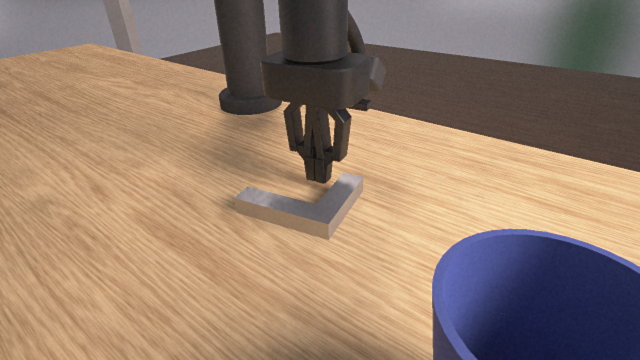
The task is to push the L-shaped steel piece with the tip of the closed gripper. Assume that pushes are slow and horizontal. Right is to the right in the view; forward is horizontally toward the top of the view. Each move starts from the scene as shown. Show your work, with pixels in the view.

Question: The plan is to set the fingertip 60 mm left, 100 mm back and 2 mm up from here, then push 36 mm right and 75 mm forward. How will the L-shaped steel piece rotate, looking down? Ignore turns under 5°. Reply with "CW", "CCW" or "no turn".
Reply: Center of mass: (307, 205)
Path: (232, 252) to (291, 192)
Looking along the push, its line passes 20 mm left of the center of mass.
Pushing on the left turns it clockwise.
Answer: CW

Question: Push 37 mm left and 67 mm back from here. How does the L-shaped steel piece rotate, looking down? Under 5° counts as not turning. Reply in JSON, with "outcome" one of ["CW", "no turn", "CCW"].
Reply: Center of mass: (307, 205)
Path: (318, 178) to (271, 223)
Looking along the push, its line passes 12 mm right of the center of mass.
Pushing on the right turns it counterclockwise.
Answer: {"outcome": "CCW"}

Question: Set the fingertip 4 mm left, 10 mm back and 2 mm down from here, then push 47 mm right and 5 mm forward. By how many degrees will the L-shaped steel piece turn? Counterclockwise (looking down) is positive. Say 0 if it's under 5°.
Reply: Center of mass: (307, 205)
Path: (313, 185) to (364, 181)
Looking along the push, its line passes 32 mm left of the center of mass.
Pushing on the left turns it clockwise.
Answer: -22

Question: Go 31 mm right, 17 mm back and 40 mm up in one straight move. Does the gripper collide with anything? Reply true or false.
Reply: Path of the gripper's tip: (318, 178) to (355, 146)
Height above the table: 9 mm to 49 mm
Nothing is in the way.
Answer: false

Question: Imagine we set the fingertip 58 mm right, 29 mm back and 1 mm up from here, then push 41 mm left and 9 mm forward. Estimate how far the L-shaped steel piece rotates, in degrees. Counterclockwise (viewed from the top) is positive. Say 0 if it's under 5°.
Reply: Center of mass: (307, 205)
Path: (386, 193) to (338, 188)
Looking along the push, its line passes 28 mm right of the center of mass.
Pushing on the right turns it counterclockwise.
Answer: 20

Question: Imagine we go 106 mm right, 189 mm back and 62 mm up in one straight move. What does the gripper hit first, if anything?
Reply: Path of the gripper's tip: (318, 178) to (578, 282)
Height above the table: 9 mm to 71 mm
After 13 mm, a finger hits the L-shaped steel piece at (338, 178).
Answer: The L-shaped steel piece
